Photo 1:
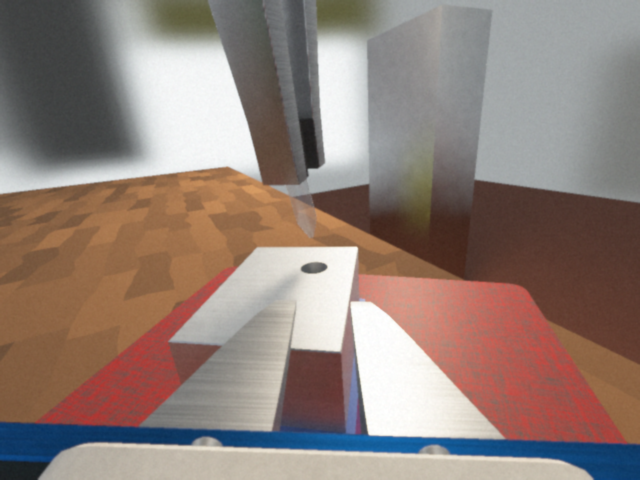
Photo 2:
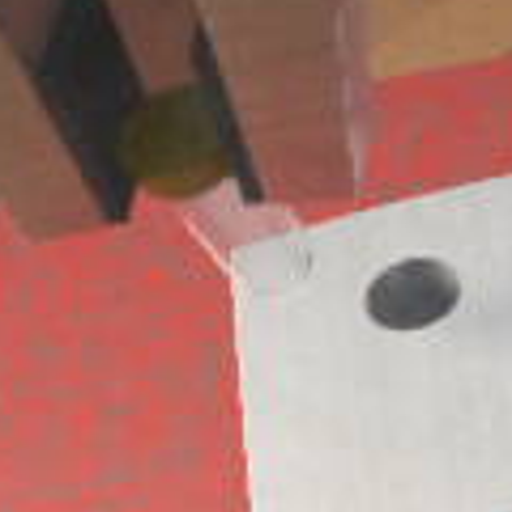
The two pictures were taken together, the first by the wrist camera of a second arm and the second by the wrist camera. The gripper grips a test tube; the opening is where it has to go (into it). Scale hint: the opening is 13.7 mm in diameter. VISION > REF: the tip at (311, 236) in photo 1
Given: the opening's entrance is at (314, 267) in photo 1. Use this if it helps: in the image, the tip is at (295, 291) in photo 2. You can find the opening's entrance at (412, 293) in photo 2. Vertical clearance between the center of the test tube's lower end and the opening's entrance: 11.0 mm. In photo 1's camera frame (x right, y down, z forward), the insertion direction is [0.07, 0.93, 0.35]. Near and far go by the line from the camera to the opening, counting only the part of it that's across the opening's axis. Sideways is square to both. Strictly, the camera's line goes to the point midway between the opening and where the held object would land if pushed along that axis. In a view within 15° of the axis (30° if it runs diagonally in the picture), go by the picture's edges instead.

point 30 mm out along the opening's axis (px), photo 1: (308, 208)
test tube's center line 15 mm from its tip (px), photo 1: (303, 209)
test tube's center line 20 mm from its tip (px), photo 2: (243, 220)
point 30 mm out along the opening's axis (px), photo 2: (352, 153)
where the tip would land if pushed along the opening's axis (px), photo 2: (320, 335)
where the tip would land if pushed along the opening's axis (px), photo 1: (313, 256)

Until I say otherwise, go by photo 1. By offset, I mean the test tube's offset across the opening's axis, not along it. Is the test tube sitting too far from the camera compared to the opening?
Yes

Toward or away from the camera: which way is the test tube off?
Away from the camera

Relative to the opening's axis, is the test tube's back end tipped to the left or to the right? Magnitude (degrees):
10° left

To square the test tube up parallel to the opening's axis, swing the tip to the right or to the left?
left

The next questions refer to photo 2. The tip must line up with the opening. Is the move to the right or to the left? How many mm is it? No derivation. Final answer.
13.8 mm right
